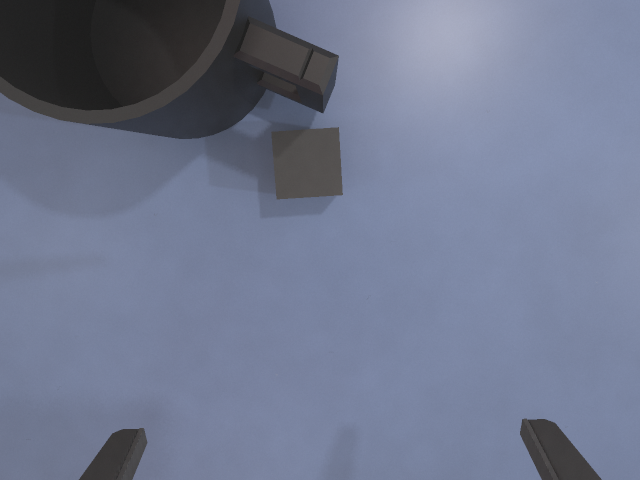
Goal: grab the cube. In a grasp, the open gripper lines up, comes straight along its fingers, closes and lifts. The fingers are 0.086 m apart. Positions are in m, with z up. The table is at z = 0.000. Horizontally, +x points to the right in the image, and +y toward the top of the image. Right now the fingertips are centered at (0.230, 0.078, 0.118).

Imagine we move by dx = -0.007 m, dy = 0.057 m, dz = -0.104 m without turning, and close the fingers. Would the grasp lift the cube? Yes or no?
Yes
